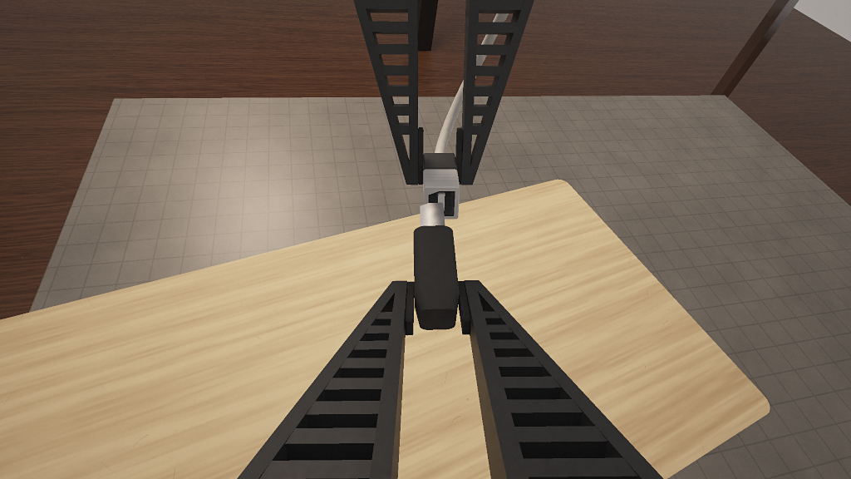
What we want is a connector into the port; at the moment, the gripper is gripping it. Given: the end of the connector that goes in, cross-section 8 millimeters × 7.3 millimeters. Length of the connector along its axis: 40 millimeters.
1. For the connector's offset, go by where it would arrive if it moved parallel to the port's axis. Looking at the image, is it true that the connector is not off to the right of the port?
Yes

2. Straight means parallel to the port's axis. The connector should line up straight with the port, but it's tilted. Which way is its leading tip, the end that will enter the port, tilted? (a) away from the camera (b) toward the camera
b

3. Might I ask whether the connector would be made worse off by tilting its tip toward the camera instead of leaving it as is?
Yes

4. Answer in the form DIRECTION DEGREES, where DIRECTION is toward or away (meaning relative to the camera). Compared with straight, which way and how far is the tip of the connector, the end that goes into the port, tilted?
toward 14
